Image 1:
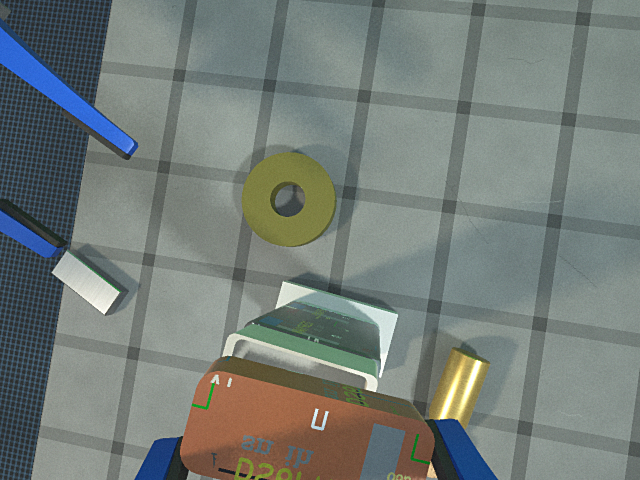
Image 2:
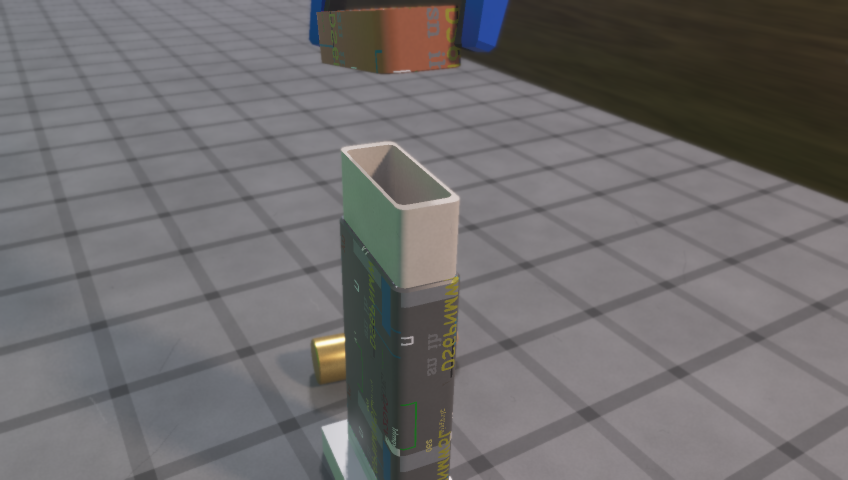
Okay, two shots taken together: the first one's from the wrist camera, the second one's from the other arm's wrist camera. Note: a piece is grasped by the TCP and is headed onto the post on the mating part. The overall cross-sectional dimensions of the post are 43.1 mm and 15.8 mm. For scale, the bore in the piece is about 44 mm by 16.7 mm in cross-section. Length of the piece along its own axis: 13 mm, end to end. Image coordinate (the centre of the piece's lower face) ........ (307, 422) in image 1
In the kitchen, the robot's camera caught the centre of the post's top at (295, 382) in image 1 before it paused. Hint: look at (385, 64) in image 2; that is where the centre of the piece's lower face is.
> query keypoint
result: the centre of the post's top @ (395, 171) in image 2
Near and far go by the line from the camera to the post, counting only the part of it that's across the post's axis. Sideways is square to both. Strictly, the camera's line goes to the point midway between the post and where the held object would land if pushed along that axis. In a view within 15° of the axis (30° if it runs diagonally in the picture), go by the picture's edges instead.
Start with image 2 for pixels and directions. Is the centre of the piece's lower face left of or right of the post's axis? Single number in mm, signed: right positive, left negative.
-2.5

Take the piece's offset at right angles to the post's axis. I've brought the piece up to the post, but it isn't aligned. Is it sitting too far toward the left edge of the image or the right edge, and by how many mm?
The left edge, 2.5 mm

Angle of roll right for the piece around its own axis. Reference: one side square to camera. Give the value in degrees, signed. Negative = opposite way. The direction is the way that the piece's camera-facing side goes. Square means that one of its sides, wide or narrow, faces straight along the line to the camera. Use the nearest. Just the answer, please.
22

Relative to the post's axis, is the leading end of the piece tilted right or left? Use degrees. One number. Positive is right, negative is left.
4

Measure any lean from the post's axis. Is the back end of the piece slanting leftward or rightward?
It slants leftward.

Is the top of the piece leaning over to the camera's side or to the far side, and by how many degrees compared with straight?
To the far side, 9 degrees.

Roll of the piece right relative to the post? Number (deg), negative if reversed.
1

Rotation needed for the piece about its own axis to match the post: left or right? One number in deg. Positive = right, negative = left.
-1

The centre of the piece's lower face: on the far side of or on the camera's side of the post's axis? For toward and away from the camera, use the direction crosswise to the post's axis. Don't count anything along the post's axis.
Far side

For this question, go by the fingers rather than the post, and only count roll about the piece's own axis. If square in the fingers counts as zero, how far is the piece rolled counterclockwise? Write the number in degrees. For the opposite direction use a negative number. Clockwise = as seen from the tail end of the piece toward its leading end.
-18

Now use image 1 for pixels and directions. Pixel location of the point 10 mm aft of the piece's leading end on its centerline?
(308, 440)

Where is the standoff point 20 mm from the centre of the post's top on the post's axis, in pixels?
(280, 403)

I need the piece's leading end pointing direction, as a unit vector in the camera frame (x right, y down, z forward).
[-0.04, 0.01, 1.00]

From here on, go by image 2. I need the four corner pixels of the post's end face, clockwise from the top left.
(338, 147), (392, 140), (463, 200), (399, 211)

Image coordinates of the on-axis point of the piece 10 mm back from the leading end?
(382, 21)

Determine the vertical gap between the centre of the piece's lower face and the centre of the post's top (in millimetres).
25.0 mm

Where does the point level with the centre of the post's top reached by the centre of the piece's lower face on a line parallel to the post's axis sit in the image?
(385, 161)

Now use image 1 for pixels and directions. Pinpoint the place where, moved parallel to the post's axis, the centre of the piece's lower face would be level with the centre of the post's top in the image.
(320, 391)

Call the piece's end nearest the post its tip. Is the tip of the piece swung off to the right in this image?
No.
